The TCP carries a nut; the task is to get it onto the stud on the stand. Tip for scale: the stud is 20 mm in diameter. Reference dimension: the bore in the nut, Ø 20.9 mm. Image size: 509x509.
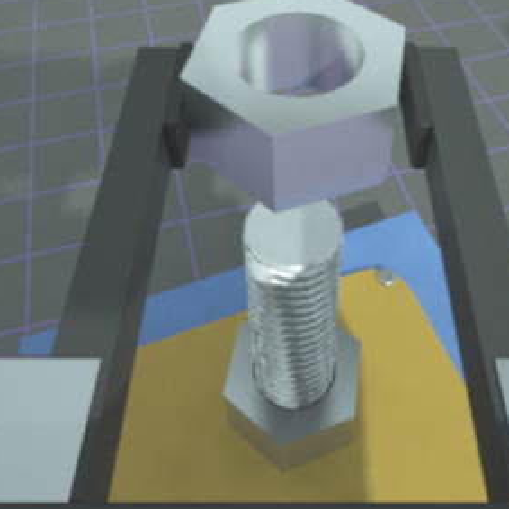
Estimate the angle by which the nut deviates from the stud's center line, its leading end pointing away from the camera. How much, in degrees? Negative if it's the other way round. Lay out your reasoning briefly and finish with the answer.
Leading end at (297, 128)
10 mm back along its center line: (297, 84)
If it were straight, that would be at (297, 84)
The difference has a component of 0.0 px further from the camera
At about 4.14 px/mm, that's 0.0 / 4.14 = 0.0 mm
Its top leans asin(0.0 / 10) = 0° that way
So: 0

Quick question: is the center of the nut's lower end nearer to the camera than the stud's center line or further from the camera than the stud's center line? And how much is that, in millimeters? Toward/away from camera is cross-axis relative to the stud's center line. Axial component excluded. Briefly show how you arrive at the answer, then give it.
Leading end at (297, 128), stud at (293, 225)
Gap along the axis ≈ 25.9 mm
Pushed straight on, it lands at (297, 220)
Its miss has a component of 4.7 px further from the camera
Scale that way ≈ 4.24 px/mm
Offset = 4.7 / 4.24 = 1.1 mm
So: further, 1.1 mm
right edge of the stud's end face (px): (339, 225)
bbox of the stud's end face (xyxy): [246, 189, 339, 266]
